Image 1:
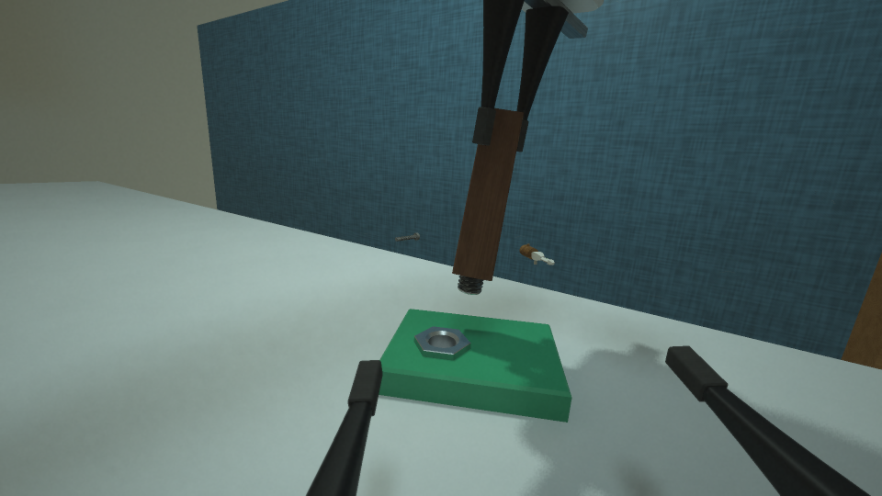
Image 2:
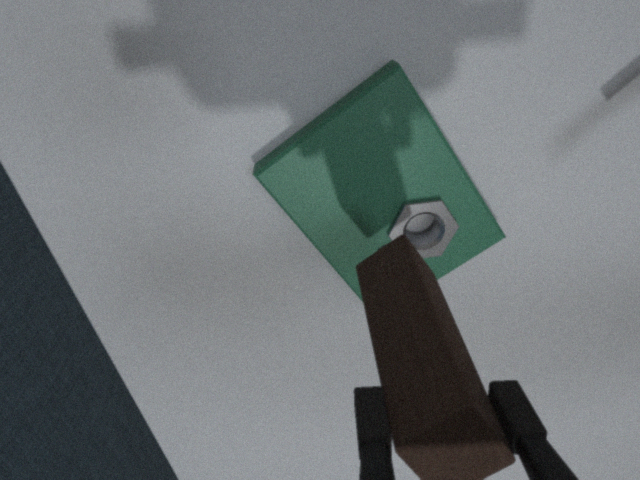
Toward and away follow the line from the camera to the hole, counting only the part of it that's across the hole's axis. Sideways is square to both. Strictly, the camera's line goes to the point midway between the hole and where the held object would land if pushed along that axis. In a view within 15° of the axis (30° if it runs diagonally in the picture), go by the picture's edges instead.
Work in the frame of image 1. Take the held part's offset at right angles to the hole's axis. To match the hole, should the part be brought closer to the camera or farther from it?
Closer
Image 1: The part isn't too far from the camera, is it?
Yes, it is.
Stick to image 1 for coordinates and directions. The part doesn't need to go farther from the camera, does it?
No, it doesn't.
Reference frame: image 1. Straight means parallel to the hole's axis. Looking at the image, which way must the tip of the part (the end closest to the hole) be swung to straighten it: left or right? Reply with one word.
right
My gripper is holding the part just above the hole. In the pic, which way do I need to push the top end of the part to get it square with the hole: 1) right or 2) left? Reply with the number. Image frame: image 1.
2
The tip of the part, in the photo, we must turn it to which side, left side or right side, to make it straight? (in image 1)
right
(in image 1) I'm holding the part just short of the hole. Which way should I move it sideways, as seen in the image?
Left.
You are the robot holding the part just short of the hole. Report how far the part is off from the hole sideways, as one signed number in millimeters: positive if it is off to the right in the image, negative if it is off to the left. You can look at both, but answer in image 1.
+15 mm
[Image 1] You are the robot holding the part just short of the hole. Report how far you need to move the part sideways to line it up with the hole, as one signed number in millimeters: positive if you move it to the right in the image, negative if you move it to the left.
-15 mm
